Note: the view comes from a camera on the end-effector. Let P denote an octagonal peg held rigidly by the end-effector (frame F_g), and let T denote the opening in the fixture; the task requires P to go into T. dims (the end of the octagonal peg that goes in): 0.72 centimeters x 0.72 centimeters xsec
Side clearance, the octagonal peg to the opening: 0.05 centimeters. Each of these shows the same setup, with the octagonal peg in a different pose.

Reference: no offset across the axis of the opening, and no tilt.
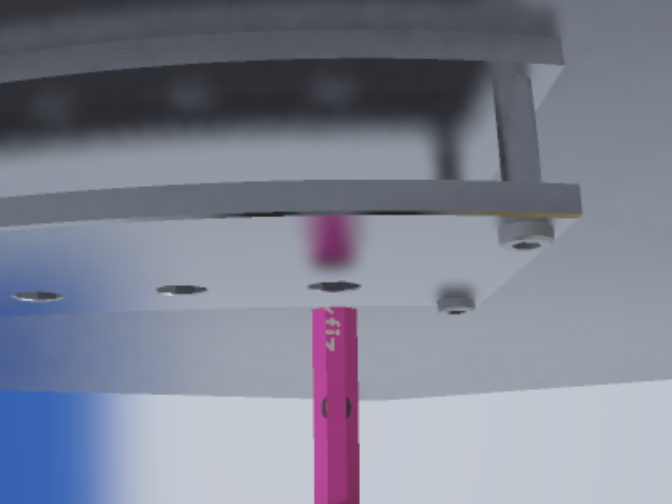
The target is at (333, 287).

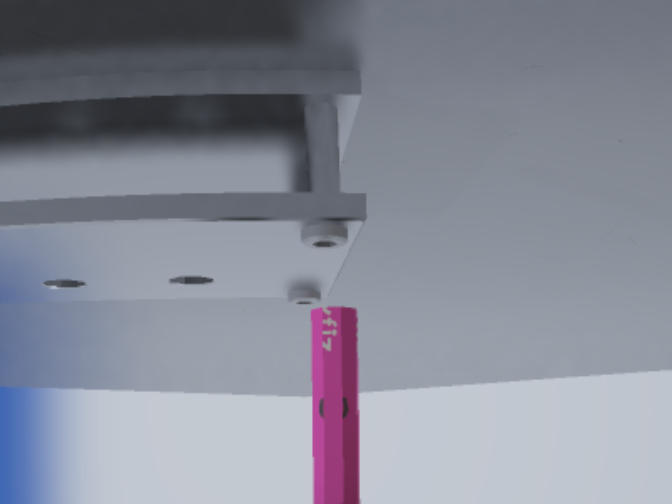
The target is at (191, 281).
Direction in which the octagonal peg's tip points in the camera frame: [-0.01, -1.00, 0.04]

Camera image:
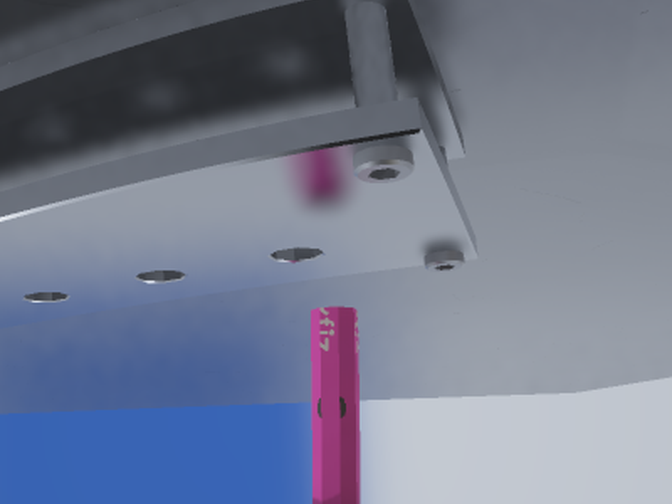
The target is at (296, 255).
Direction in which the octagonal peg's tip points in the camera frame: [-0.01, -1.00, 0.04]

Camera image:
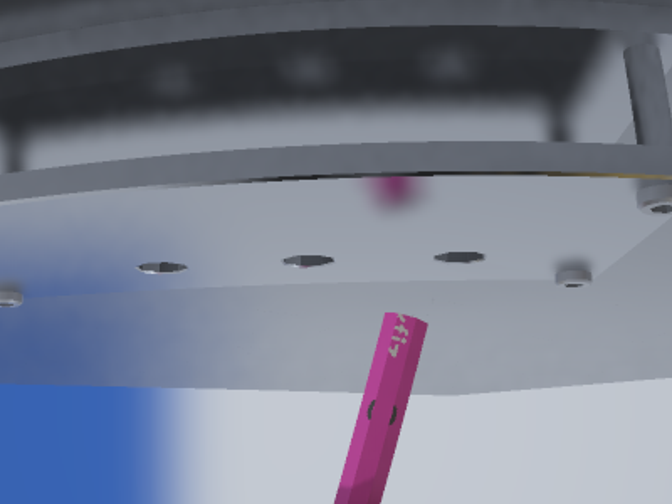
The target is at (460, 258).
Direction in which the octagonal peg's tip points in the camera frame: [0.26, -0.96, 0.02]
